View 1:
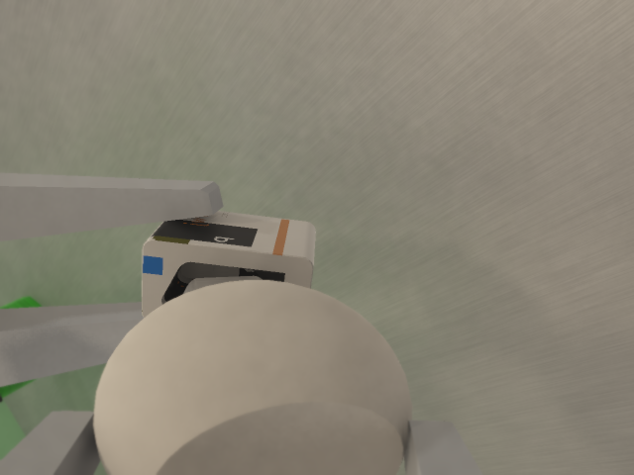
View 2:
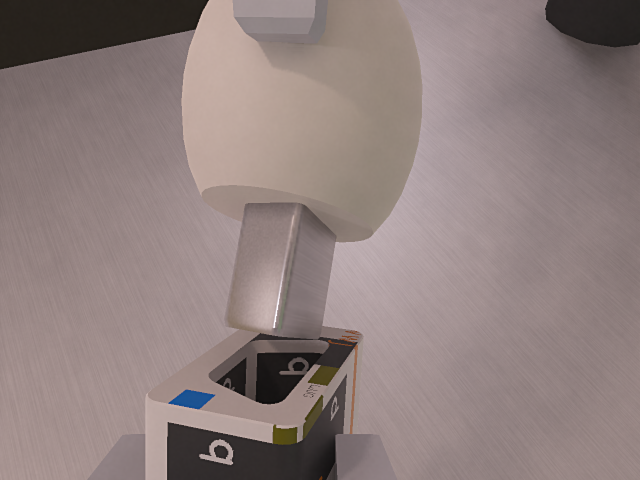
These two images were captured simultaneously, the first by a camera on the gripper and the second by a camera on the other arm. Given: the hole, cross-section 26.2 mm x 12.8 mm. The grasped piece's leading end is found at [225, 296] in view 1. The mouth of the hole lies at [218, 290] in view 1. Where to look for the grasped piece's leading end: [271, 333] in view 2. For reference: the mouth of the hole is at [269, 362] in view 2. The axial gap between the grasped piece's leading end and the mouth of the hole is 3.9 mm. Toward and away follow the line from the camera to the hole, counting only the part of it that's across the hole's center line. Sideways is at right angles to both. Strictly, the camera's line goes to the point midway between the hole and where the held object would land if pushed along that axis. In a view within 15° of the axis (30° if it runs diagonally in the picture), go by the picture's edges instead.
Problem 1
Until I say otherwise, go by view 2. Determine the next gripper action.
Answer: Swing the grasped piece's tail end 8° left and 17° to the near side, pivoting on its tip. Move the grasped piece 2 mm to the near side. Then push it straight in.
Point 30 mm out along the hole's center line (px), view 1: [187, 363]
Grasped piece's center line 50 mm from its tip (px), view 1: [279, 460]
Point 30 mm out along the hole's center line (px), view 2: [277, 161]
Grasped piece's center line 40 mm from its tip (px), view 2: [313, 89]
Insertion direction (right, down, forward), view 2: [-0.05, 0.99, 0.16]
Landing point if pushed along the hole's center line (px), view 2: [270, 357]
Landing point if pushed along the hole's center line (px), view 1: [228, 289]
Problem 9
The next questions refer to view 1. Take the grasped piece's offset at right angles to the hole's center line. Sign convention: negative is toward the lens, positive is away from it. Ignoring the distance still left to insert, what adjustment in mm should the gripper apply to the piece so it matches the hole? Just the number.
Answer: 1
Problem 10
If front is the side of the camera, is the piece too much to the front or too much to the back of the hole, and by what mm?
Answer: Too much to the front, 1 mm.
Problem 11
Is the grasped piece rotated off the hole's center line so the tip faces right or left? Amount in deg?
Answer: Left, 18°
